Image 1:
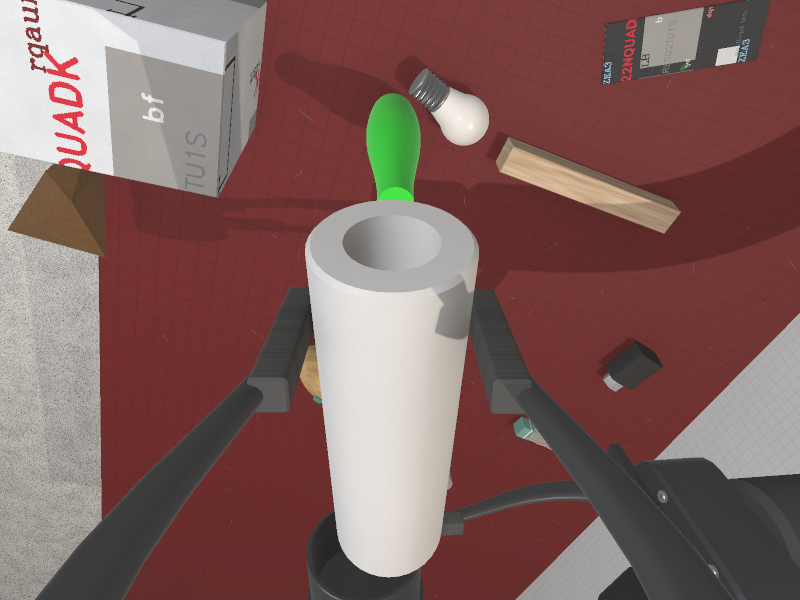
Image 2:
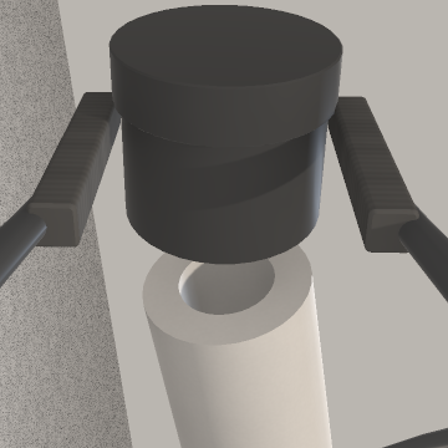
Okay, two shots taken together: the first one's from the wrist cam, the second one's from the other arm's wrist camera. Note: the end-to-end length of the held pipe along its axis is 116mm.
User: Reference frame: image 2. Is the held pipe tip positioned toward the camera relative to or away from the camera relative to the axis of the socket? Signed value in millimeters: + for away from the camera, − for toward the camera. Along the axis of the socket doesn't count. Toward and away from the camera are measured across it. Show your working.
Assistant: Image 2: tip at [226, 278], socket at [222, 203]
Image 1: tip at [389, 523], socket at [364, 546]
Let g be the gap along the axis, d the offset away from image 2's camera, and s the offset to the right in image 2
s ≈ 1.2 mm
In image 2 it looks 15.8 mm out along the axis: 0.83 g - 0.56 d = 15.8
In image 1 it looks 8.8 mm across the axis (right is positive): -1.0 d + 0.05 s = 8.8
Solving: g = 13.1 mm, d = -8.7 mm
Answer: -8.7
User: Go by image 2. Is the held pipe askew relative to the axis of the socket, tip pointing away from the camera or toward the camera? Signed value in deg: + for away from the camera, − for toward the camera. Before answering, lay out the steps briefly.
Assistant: Tip at [226, 278]
50 mm back along its center line: [256, 437]
If it were straight, that would be at [222, 441]
The difference has a component of 3.1 px away from the camera
At about 3.64 px/mm, that's 3.1 / 3.64 = 0.9 mm
Its tail end leans asin(0.9 / 50) = 1° that way, so its tip points toward the camera
Answer: -1
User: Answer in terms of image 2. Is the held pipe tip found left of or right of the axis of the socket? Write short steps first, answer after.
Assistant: Tip at [226, 278], socket at [222, 203]
Gap along the axis ≈ 13.1 mm
Pushed straight in, it lands at [227, 228]
Its miss has a component of 5.9 px right
Scale that way ≈ 4.8 px/mm
Offset = 5.9 / 4.8 = 1.2 mm
Answer: Right
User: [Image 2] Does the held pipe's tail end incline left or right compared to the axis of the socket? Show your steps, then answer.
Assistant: Tip at [226, 278]
50 mm back along its center line: [256, 437]
If it were straight, that would be at [222, 441]
The difference has a component of 34.0 px right
At about 4.11 px/mm, that's 34.0 / 4.11 = 8.3 mm
Its tail end leans asin(8.3 / 50) = 10° that way, so its tip points left
Answer: Right
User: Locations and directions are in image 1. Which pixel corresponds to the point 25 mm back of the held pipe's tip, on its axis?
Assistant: [389, 483]
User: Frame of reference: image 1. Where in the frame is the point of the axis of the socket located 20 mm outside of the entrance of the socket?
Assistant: [363, 509]
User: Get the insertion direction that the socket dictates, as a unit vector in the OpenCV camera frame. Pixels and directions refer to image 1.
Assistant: [-0.01, 0.86, 0.51]
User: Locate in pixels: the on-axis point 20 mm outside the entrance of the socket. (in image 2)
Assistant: [221, 276]
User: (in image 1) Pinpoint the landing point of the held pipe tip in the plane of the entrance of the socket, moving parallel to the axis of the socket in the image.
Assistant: [389, 547]
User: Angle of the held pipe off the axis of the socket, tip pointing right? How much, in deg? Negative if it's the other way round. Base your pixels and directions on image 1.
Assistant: 0
